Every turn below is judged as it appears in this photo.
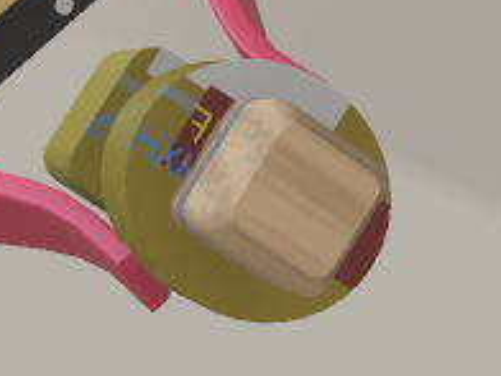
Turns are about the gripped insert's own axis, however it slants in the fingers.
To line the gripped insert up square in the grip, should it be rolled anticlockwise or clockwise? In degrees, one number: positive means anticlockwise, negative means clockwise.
-16
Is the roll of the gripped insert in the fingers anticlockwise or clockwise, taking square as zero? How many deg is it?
anticlockwise, 16°
